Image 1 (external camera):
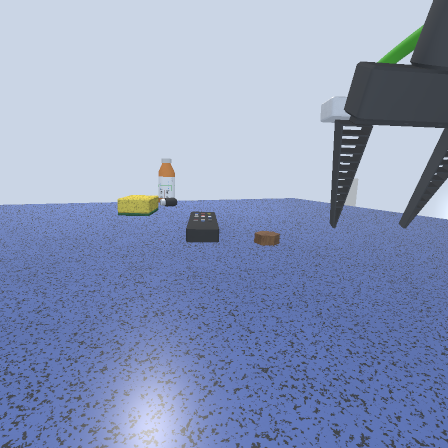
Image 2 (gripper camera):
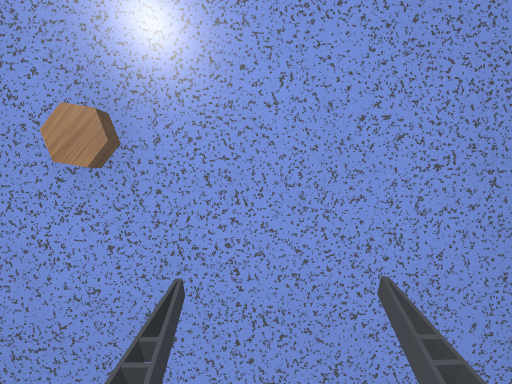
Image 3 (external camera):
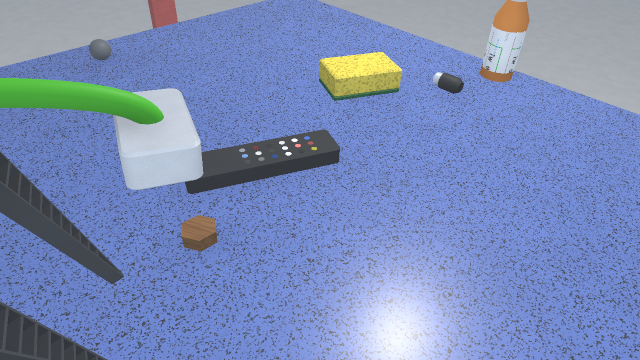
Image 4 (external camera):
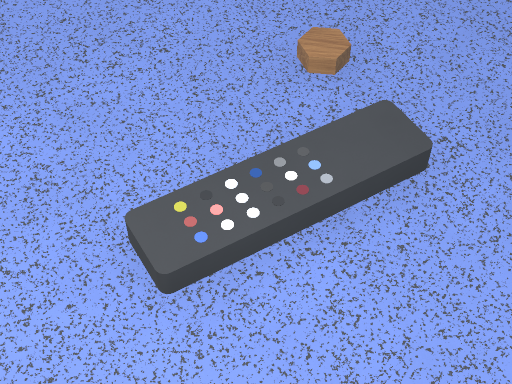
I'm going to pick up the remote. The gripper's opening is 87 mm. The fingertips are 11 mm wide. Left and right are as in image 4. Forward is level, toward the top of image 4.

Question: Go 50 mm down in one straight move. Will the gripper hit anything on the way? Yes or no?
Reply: Yes
